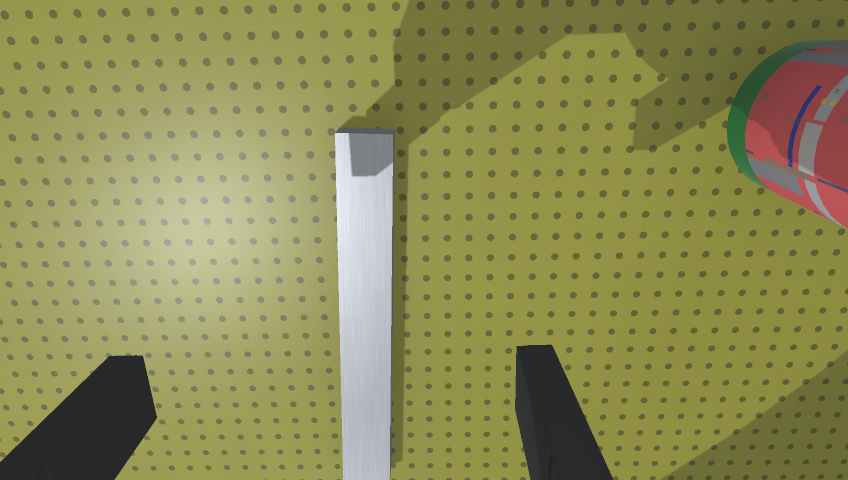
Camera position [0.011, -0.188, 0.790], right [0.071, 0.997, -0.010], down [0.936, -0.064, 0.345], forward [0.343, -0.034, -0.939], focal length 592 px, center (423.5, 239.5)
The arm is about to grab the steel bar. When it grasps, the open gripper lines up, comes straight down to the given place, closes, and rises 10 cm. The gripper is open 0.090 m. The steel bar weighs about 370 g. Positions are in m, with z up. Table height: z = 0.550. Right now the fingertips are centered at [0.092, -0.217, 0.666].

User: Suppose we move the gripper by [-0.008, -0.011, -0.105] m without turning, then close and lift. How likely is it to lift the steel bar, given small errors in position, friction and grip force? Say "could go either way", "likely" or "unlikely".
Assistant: could go either way

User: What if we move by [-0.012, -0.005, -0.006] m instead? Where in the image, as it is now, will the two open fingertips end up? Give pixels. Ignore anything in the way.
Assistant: [130, 334] and [491, 324]

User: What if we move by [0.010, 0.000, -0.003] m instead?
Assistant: [165, 413] and [514, 404]

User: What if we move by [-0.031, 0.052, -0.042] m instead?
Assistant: [363, 204] and [673, 195]

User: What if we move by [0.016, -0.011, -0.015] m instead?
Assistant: [148, 408] and [469, 400]

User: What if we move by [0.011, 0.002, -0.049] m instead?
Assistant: [231, 328] and [503, 321]

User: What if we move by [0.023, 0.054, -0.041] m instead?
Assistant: [387, 365] and [668, 358]

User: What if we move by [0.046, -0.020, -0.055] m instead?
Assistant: [191, 410] and [440, 404]

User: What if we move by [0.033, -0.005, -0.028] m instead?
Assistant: [199, 427] and [489, 420]
